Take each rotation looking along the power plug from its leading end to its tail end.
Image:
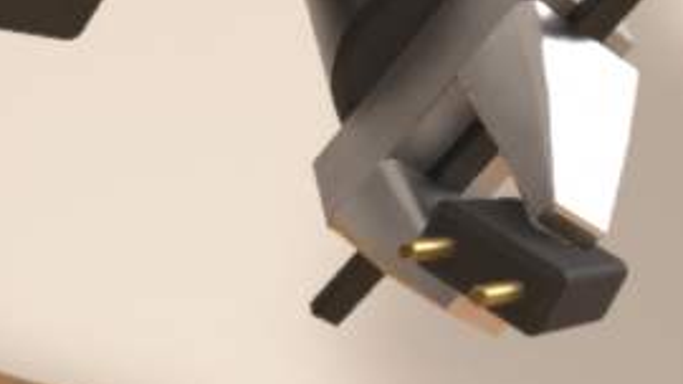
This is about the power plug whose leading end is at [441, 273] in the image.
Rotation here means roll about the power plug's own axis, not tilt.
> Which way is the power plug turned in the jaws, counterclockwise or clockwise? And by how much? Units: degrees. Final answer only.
counterclockwise, 19°
